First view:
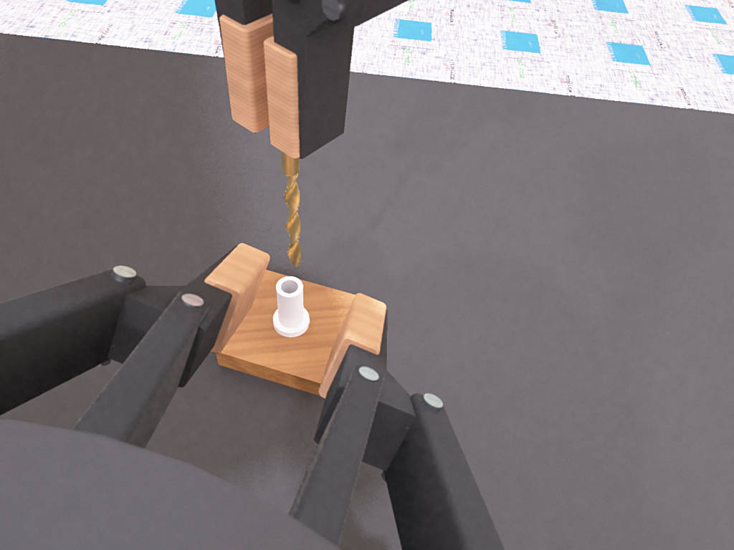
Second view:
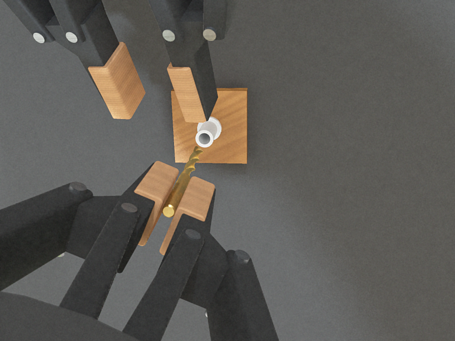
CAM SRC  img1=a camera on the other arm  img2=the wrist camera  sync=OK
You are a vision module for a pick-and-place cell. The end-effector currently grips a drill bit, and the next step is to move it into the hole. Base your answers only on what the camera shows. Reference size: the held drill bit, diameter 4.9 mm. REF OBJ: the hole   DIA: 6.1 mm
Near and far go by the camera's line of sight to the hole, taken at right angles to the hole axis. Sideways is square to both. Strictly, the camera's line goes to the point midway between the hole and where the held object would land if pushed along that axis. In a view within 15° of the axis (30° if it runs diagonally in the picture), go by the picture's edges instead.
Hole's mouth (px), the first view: x=289, y=286
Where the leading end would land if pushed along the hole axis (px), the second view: x=202, y=143
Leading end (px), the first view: x=294, y=261

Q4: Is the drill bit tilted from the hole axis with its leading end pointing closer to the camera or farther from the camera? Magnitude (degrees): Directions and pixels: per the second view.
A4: 0°
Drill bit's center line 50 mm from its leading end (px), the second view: x=179, y=189
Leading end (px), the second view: x=199, y=149
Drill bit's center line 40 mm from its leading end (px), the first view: x=290, y=167
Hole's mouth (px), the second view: x=204, y=138
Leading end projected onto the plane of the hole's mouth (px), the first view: x=295, y=282
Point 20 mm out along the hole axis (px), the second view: x=198, y=150

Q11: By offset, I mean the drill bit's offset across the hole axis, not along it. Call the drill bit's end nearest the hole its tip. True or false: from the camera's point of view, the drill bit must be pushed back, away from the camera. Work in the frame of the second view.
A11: False
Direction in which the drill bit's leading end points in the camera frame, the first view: [-0.07, 0.64, 0.76]

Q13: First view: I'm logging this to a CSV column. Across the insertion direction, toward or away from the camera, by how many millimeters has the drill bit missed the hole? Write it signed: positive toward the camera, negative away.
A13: -1.7

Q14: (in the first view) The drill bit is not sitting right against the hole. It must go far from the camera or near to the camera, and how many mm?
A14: Near to the camera, by 1.7 mm.
